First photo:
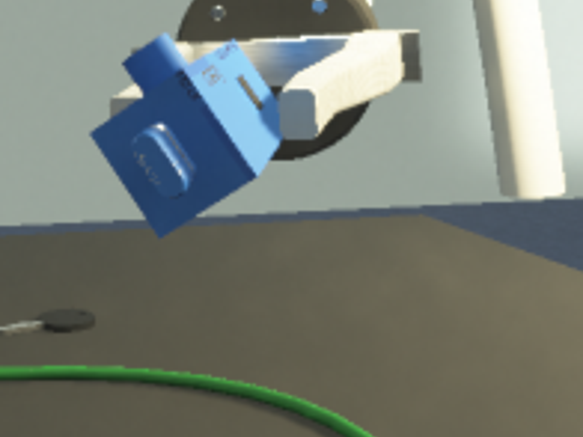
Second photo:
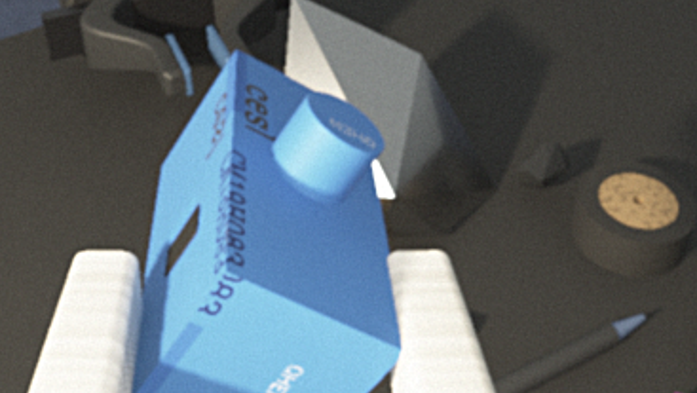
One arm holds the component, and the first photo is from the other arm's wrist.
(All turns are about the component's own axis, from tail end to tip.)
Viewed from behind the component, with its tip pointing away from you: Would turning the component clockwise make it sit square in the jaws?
No
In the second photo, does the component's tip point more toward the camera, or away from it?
Away
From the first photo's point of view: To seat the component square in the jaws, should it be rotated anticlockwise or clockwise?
Clockwise
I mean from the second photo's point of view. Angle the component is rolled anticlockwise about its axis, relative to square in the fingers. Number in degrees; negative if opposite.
-31
